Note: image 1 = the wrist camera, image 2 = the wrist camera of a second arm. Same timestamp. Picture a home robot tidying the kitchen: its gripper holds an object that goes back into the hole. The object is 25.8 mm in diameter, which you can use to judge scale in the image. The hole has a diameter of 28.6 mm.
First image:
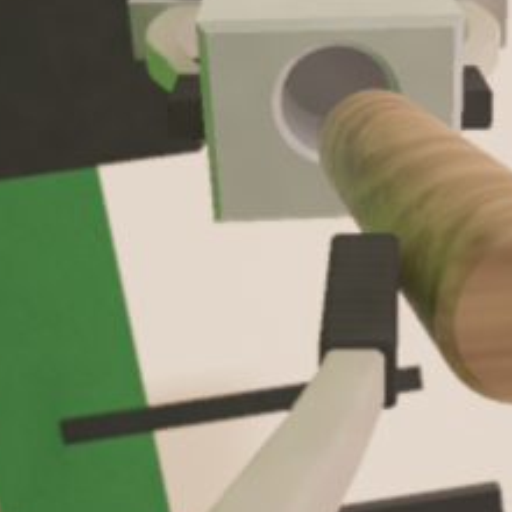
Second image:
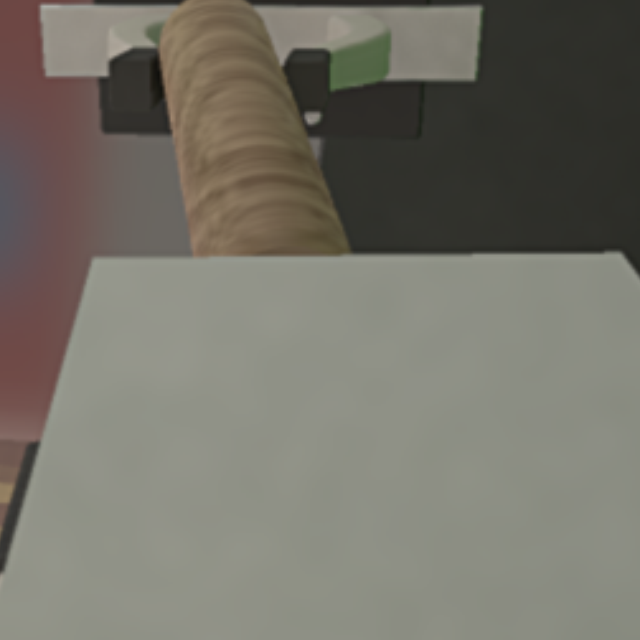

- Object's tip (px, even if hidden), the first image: (373,145)
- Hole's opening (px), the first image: (337,104)
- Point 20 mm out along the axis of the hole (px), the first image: (341,130)
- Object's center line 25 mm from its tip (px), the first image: (396,169)
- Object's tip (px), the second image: (284,306)
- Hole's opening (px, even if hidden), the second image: (341,394)
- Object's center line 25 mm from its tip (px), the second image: (262,227)
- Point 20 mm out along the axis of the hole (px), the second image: (331,329)
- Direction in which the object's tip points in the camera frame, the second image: [0.13, 0.66, -0.74]
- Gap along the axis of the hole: 29.7 mm
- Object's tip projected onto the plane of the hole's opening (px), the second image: (291,399)
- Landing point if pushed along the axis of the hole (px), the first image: (364,105)
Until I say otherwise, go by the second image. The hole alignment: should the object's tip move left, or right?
Right
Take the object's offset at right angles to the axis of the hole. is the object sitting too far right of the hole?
no
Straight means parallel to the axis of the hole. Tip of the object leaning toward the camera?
No
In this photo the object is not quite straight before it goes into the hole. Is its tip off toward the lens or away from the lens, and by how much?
Away from the lens, 9°
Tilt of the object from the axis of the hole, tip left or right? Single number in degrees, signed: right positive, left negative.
6
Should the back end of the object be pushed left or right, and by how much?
Right, 6°
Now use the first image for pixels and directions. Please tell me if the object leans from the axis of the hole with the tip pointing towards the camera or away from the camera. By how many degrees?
7 deg away
